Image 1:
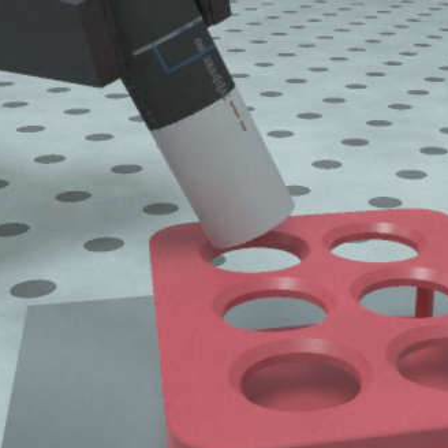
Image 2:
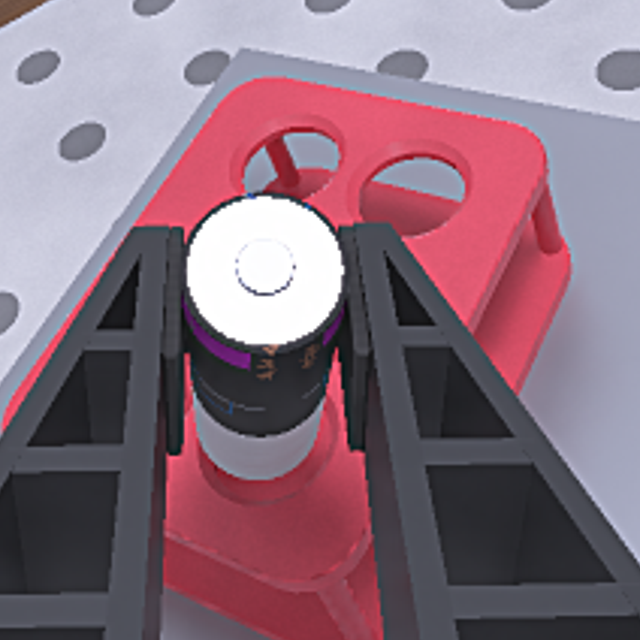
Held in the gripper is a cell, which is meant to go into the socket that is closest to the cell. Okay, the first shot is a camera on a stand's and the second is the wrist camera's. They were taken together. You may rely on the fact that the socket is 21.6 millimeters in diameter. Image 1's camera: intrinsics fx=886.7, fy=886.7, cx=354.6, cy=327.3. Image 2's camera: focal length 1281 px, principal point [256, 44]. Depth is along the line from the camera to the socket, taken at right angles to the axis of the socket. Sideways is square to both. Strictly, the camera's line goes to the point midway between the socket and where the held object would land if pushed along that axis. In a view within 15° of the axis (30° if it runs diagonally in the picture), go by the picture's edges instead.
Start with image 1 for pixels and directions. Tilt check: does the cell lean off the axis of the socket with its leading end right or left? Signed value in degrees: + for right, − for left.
25
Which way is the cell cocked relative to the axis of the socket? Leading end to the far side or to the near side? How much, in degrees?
near side, 3 degrees
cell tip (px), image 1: [254, 225]
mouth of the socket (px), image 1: [255, 250]
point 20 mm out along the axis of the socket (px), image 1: [252, 165]
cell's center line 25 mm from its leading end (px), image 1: [201, 125]
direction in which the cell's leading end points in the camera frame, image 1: [0.41, 0.81, 0.42]
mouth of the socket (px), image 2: [267, 435]
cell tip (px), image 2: [257, 416]
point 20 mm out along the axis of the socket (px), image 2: [231, 372]
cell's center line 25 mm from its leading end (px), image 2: [259, 374]
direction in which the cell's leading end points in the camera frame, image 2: [-0.01, 0.51, 0.86]
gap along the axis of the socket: 6.1 mm
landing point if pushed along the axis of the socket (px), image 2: [267, 435]
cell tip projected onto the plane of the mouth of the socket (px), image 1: [255, 250]
